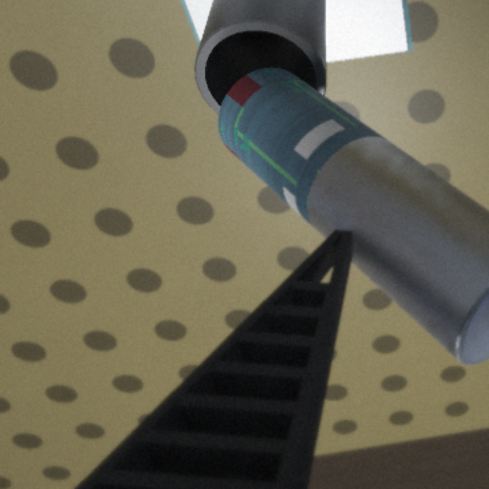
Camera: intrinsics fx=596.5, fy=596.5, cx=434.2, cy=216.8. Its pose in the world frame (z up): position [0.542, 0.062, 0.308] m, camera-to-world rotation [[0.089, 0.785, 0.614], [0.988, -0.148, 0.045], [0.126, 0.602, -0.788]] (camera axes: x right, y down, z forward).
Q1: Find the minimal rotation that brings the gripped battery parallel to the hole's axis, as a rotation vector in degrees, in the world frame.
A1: [34, -2, -4]

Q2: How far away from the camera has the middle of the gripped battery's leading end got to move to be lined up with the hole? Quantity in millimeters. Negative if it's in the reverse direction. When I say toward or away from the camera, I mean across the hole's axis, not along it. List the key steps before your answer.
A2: Tip at [264, 114], hole at [262, 80]
Gap along the axis ≈ 7.0 mm
Pushed straight in, it lands at [266, 96]
Its miss has a component of 14.7 px away from the camera
Scale that way ≈ 3.94 px/mm
Offset = 14.7 / 3.94 = 3.7 mm
=> -3.7

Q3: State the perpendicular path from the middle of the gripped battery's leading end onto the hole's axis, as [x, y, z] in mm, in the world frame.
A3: [-3.9, 0.2, 0.5]

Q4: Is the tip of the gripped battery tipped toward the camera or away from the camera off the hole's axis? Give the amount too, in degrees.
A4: Away, 12 degrees

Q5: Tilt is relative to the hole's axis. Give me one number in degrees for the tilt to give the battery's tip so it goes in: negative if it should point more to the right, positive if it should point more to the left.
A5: -33°

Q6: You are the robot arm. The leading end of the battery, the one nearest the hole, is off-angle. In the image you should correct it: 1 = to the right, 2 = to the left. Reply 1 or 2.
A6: 1

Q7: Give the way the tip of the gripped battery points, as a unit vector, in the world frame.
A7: [-0.13, -0.57, -0.81]

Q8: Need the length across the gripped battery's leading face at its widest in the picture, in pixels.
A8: 99 px

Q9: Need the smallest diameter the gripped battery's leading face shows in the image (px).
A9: 80 px

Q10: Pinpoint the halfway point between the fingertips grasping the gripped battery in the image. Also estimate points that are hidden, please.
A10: [449, 248]

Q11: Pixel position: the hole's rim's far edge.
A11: [256, 124]

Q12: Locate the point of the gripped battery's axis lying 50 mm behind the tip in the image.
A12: [419, 239]

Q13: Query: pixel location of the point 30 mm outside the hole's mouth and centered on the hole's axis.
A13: [250, 169]

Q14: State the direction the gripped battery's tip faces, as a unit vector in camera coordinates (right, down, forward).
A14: [-0.67, -0.51, 0.54]

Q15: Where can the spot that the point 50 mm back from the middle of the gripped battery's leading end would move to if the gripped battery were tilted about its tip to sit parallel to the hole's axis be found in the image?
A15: [242, 301]
